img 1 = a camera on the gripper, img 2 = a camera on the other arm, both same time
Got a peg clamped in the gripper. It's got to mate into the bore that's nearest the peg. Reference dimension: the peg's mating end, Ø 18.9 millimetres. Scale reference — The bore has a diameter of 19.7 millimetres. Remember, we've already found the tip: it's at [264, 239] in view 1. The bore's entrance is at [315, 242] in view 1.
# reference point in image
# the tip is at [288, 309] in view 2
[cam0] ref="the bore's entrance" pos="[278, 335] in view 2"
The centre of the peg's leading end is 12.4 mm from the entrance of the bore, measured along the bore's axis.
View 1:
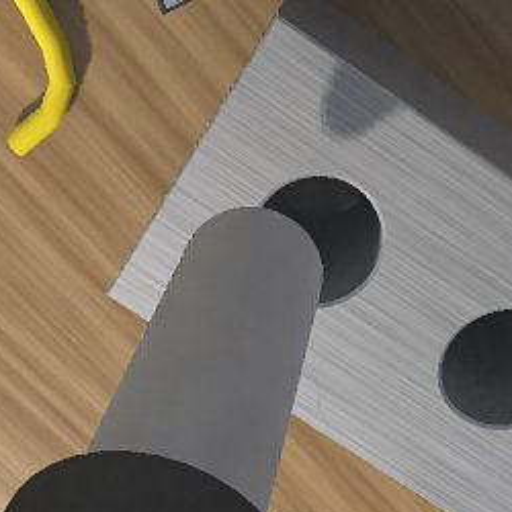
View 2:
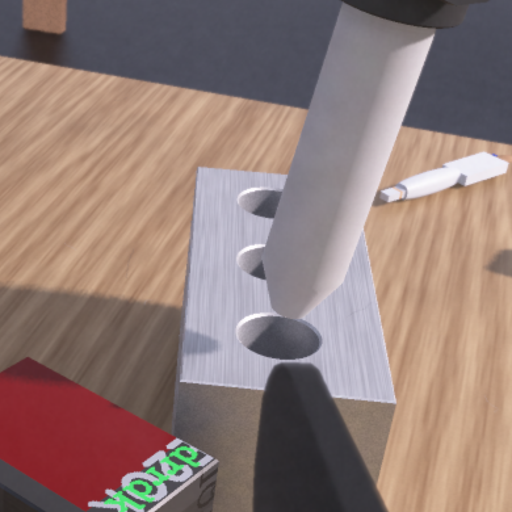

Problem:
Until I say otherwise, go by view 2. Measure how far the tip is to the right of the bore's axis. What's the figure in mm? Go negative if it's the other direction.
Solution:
1.2
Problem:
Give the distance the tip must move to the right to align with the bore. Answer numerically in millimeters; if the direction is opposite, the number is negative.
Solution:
-1.2
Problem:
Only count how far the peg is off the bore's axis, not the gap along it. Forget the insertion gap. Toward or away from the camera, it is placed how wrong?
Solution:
Too much toward the camera
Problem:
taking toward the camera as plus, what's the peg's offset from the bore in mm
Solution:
+8.1 mm
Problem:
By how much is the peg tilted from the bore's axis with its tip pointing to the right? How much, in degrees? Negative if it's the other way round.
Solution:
-8
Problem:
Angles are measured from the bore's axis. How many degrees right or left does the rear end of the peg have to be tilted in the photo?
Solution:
8° left.
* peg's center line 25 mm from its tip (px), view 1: [233, 324]
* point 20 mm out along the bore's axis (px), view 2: [290, 263]
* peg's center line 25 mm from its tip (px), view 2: [321, 213]
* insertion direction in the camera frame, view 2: [-0.05, 0.83, 0.56]
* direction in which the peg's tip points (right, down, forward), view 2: [-0.19, 0.81, 0.55]
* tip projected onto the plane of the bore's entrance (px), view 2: [280, 354]
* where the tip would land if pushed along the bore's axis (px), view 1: [270, 215]
